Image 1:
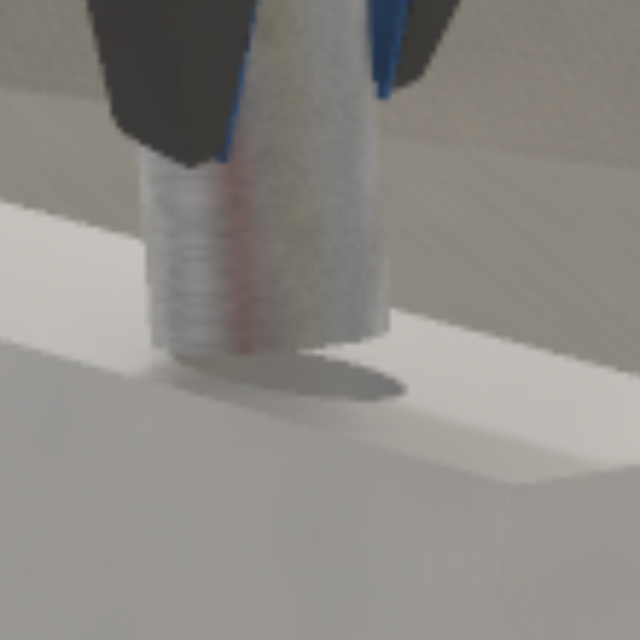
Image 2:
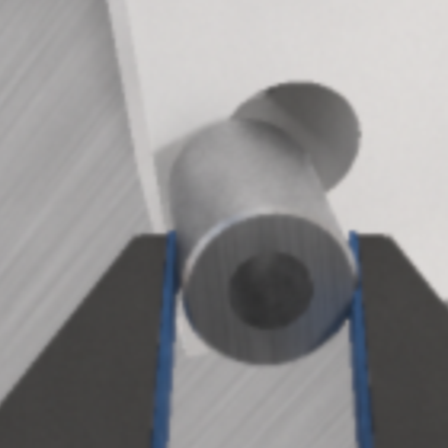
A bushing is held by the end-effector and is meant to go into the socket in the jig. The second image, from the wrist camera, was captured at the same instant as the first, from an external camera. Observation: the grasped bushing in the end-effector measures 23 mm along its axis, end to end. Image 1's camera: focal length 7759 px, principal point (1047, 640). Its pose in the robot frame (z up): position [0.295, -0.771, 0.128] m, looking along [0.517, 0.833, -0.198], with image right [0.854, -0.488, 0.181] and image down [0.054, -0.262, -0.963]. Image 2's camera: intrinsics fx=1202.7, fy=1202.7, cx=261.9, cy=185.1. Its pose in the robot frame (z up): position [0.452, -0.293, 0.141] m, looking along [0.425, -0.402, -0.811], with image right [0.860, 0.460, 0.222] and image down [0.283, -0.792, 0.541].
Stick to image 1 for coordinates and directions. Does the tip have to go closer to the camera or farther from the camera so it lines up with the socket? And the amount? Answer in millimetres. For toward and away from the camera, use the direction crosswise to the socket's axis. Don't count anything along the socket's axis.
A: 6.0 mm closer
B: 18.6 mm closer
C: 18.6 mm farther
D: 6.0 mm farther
D
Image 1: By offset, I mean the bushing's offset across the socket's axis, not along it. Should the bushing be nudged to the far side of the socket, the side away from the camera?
Yes
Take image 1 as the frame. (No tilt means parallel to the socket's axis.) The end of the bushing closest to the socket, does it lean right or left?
It leans right.
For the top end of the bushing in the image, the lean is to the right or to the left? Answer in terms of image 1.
left
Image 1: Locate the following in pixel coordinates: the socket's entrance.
(288, 370)
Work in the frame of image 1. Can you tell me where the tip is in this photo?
(270, 337)
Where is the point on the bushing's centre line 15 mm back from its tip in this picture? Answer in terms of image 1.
(254, 95)
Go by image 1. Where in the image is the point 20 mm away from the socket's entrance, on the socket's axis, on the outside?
(340, 59)
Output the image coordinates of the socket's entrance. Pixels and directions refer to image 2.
(289, 146)
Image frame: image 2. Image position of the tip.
(241, 188)
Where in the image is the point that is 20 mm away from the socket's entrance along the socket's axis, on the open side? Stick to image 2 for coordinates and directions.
(344, 263)
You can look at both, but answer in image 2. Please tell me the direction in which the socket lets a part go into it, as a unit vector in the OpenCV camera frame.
[-0.22, -0.54, 0.81]
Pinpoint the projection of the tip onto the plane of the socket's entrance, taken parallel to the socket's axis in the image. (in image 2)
(235, 172)
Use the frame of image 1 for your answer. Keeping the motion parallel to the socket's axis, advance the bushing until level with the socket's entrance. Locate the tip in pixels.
(263, 384)
